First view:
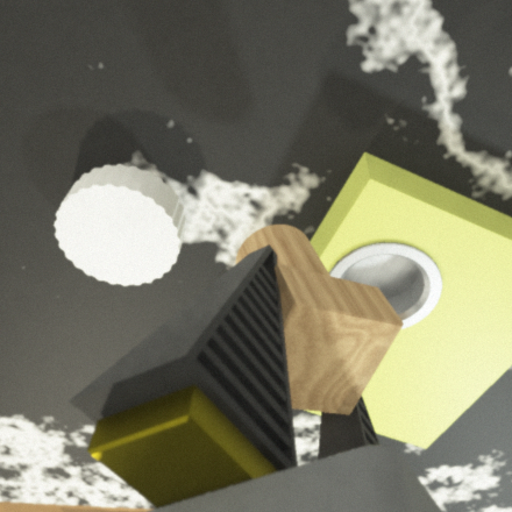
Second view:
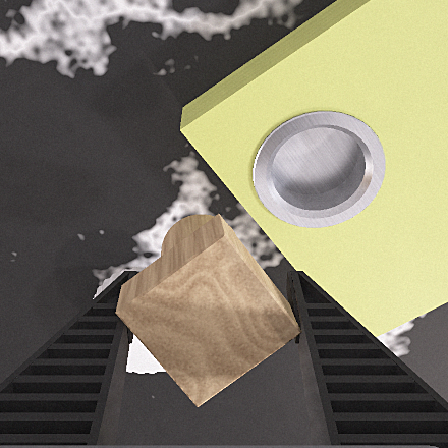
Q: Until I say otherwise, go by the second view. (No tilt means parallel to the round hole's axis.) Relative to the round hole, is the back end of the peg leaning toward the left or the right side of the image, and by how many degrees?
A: Toward the right side, 6 degrees
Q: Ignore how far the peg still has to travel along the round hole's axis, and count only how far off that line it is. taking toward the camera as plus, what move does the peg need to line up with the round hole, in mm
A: +17 mm
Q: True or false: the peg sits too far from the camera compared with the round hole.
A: True
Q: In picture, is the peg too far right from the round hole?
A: No
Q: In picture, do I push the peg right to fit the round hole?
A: Yes
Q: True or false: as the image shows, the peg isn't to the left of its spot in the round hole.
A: False
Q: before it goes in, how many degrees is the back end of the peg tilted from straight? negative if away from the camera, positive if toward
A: +16°
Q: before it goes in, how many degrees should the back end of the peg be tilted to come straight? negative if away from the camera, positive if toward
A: -16°
